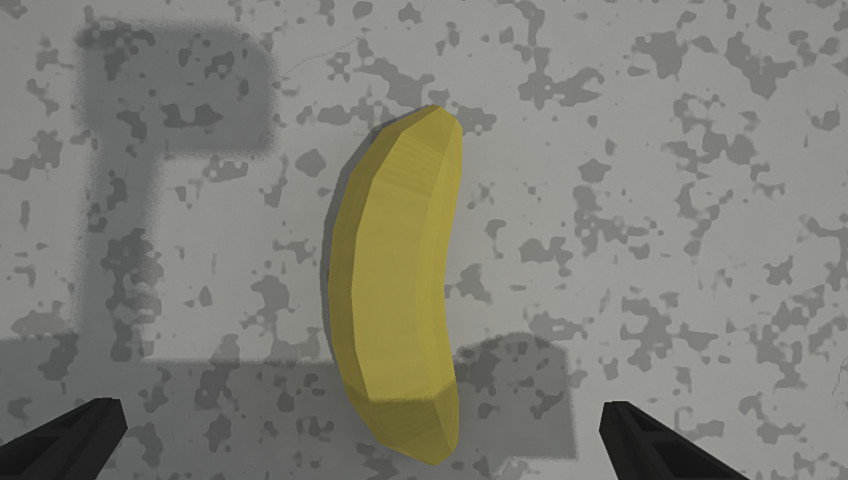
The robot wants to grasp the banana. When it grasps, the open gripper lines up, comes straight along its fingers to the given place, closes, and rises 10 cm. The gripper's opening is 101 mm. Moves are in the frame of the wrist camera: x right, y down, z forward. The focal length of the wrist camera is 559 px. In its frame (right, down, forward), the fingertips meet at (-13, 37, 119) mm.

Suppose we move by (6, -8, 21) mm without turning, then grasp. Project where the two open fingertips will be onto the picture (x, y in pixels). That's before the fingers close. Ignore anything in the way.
(195, 353) and (600, 356)

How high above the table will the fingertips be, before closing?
23 mm

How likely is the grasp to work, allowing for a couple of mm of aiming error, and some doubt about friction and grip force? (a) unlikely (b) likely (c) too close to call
c
